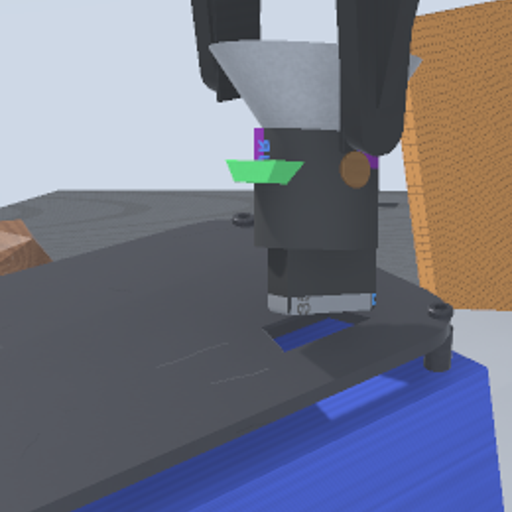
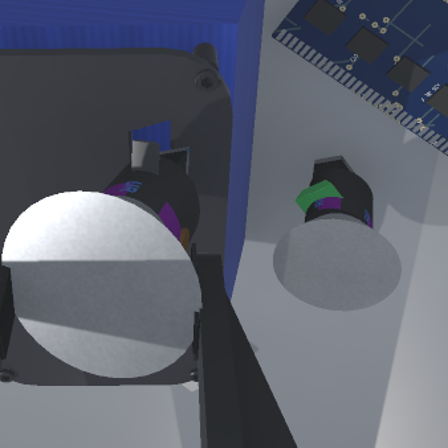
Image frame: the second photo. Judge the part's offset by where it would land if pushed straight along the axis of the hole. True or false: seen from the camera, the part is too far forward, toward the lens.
False
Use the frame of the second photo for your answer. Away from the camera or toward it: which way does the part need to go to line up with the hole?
toward
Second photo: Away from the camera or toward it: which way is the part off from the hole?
away
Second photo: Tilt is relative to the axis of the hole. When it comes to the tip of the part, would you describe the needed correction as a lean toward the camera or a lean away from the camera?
Toward
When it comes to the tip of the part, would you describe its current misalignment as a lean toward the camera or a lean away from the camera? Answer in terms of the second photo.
Away
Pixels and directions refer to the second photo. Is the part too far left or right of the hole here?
right
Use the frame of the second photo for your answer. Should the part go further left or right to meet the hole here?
left
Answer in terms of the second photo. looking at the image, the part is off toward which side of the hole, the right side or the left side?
the right side
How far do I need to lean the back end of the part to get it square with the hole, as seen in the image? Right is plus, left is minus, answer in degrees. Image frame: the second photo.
16°
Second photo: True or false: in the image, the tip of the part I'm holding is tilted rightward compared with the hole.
True
